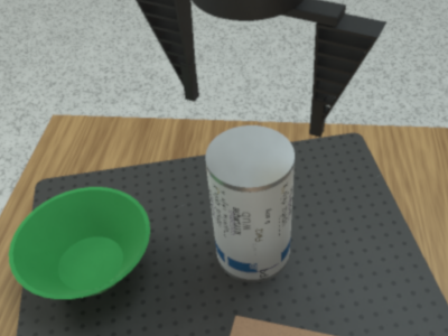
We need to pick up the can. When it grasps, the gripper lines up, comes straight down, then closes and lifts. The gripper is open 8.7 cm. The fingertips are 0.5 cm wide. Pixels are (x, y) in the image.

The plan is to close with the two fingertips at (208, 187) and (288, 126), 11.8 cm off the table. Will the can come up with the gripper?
Yes.
